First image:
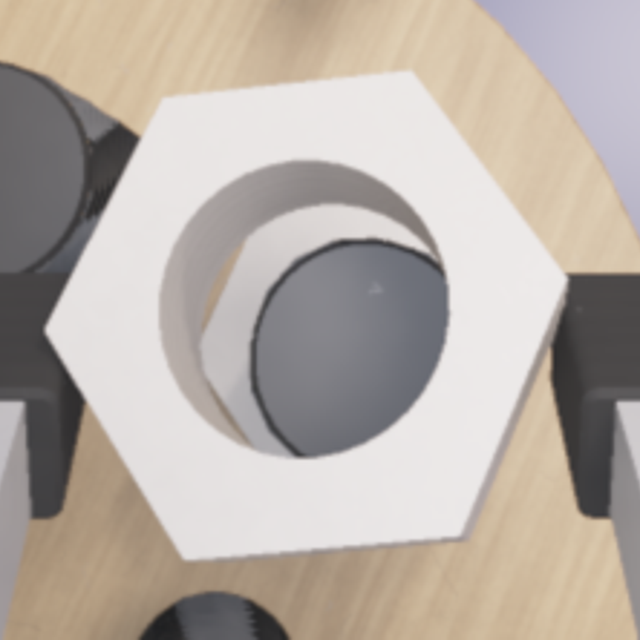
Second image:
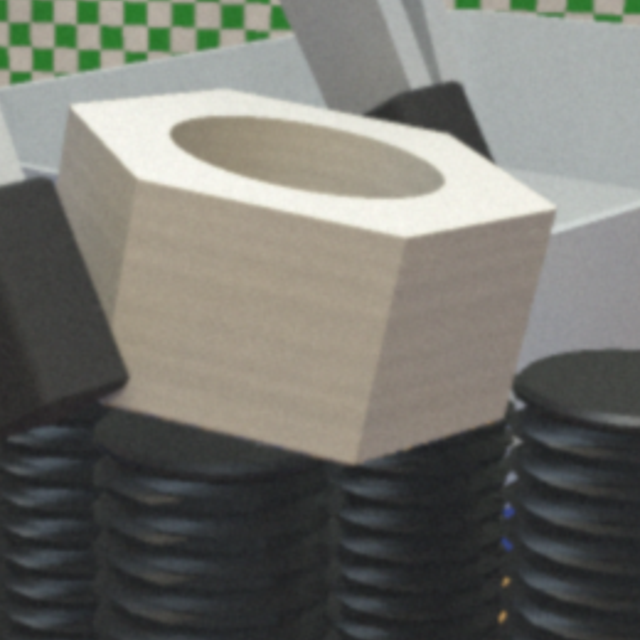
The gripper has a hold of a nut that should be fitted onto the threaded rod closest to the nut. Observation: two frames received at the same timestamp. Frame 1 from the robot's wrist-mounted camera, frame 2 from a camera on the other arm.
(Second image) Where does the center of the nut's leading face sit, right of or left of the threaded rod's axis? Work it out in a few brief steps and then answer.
Leading end at [262, 364], threaded rod at [218, 423]
Gap along the axis ≈ 4.8 mm
Pushed straight on, it lands at [261, 421]
Its miss has a component of 43.6 px right
Scale that way ≈ 12.86 px/mm
Offset = 43.6 / 12.86 = 3.4 mm
Answer: Right

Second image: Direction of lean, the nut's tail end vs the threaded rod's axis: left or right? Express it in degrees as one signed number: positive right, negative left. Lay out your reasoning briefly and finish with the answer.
Leading end at [262, 364]
10 mm back along its center line: [287, 243]
If it were straight, that would be at [264, 239]
The difference has a component of 22.8 px right
At about 13.3 px/mm, that's 22.8 / 13.3 = 1.7 mm
Its tail end leans asin(1.7 / 10) = 10° that way, so its leading end points left
Answer: 10

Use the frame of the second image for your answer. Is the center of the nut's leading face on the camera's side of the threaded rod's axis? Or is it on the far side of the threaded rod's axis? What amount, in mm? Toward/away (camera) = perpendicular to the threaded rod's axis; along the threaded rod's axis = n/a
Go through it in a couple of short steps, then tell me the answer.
Leading end at [262, 364], threaded rod at [218, 423]
Gap along the axis ≈ 4.8 mm
Pushed straight on, it lands at [261, 421]
Its miss has a component of 2.8 px away from the camera
Scale that way ≈ 4.23 px/mm
Offset = 2.8 / 4.23 = 0.7 mm
Answer: Far side, 0.7 mm

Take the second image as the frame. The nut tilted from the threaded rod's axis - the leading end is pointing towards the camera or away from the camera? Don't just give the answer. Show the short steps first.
If it were straight, the nut would be seen about 72° from end-on
It's seen about 70° from end-on
Its tail end leans 72 - 70 = 2° towards the camera, so its leading end points away from the camera
Answer: Away
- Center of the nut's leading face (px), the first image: [330, 335]
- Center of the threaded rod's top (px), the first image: [366, 358]
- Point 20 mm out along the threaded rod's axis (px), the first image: [365, 370]
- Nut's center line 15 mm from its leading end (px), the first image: [306, 308]
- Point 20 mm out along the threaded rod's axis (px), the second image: [220, 173]
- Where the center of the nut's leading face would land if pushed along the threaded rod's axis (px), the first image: [331, 333]

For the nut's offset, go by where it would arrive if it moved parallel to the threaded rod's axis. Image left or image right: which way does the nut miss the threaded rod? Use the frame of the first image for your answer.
Image left

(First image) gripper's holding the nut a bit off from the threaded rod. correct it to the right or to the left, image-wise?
to the right
